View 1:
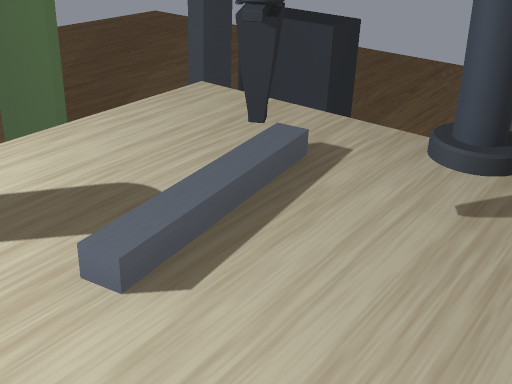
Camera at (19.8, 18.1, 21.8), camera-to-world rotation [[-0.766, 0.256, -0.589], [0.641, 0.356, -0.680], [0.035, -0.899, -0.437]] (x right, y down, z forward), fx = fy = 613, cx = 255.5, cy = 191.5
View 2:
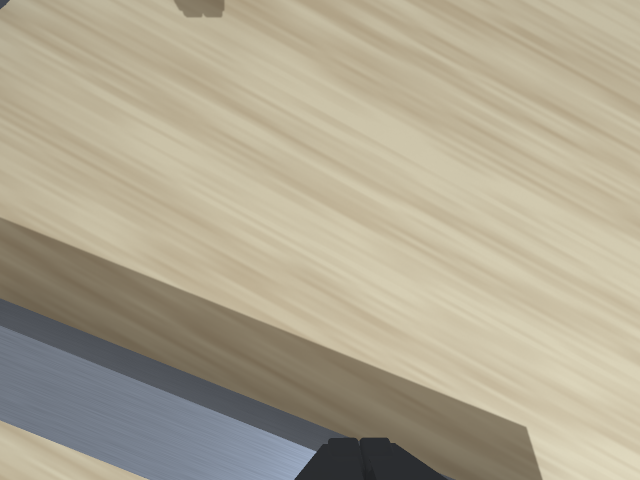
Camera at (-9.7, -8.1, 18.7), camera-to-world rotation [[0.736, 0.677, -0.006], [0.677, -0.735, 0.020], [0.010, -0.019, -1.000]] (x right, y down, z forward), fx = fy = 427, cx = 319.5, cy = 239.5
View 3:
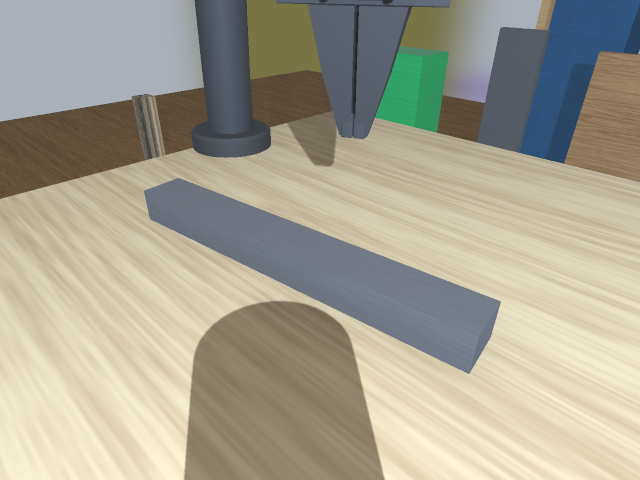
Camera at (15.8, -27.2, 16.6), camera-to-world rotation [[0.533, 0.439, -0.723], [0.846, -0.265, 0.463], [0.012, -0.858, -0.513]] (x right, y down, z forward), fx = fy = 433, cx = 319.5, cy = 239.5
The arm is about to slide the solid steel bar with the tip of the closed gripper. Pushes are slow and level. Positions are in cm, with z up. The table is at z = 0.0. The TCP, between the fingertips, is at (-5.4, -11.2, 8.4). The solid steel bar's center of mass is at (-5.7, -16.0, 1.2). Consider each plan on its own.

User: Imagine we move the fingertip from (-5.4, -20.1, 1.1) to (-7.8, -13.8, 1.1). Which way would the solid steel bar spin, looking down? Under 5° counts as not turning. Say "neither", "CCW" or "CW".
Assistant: CW

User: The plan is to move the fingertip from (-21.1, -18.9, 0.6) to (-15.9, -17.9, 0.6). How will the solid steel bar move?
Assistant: It slides along with almost no turn.
